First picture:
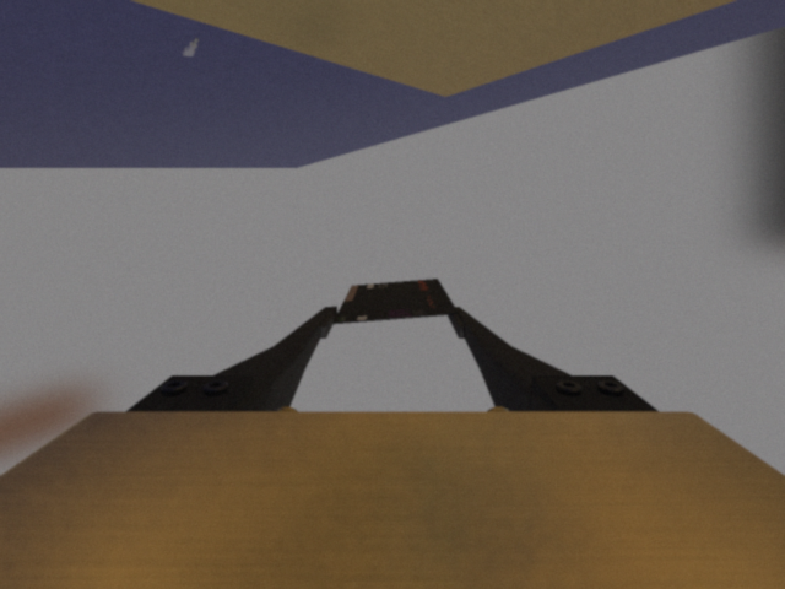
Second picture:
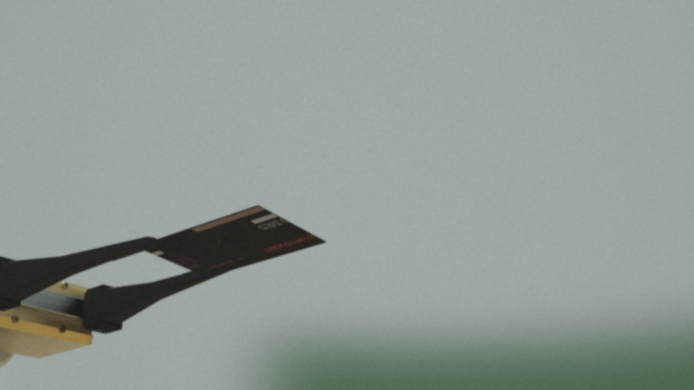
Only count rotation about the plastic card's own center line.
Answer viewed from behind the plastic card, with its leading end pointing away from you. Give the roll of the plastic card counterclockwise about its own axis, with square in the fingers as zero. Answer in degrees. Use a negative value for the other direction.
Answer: 5
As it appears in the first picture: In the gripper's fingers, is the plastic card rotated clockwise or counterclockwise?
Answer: Counterclockwise
